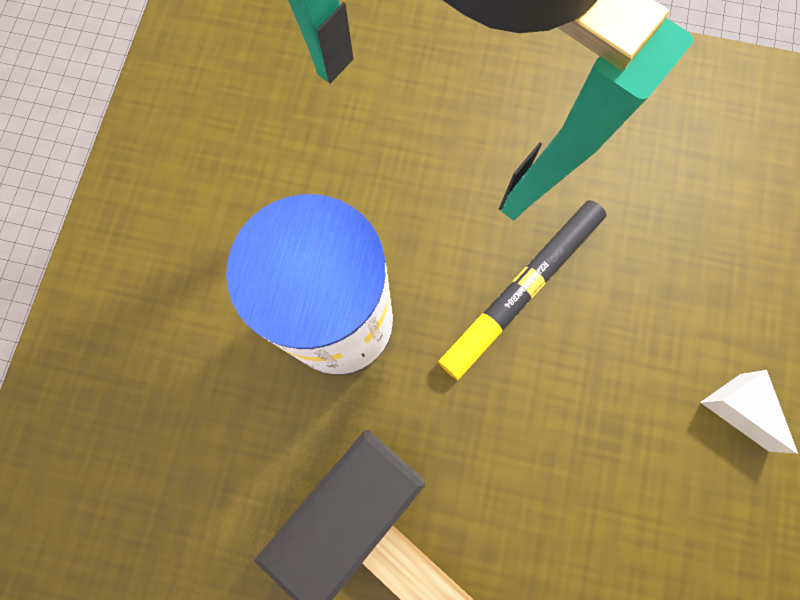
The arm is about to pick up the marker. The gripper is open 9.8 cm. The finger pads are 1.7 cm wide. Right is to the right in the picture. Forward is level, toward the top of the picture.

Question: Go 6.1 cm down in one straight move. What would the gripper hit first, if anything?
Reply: Nothing
